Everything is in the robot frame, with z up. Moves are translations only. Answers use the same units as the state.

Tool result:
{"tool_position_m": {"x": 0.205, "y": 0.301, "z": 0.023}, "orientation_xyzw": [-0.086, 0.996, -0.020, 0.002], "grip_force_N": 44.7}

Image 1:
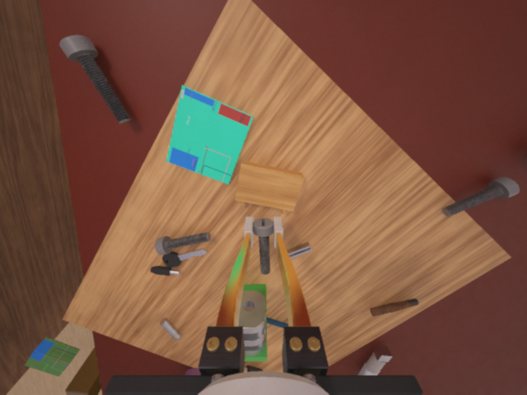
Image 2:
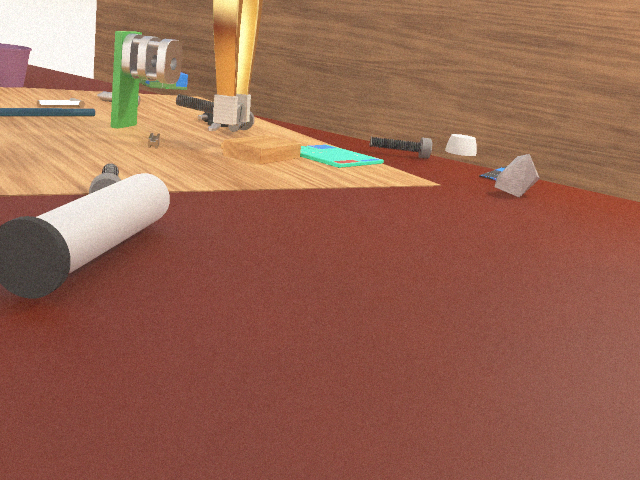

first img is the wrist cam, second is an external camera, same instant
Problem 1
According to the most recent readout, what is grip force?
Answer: 44.7 N
